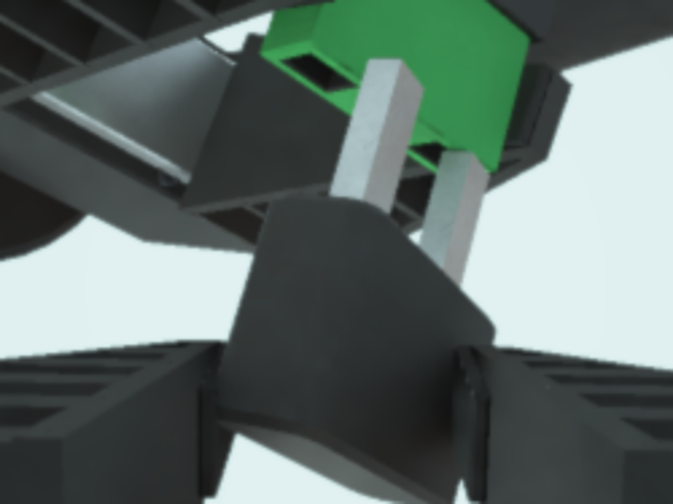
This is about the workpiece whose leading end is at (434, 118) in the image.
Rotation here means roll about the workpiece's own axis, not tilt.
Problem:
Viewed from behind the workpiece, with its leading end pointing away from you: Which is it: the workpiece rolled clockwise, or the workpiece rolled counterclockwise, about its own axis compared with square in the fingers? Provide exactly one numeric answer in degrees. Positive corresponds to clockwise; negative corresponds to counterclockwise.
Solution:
-26.8
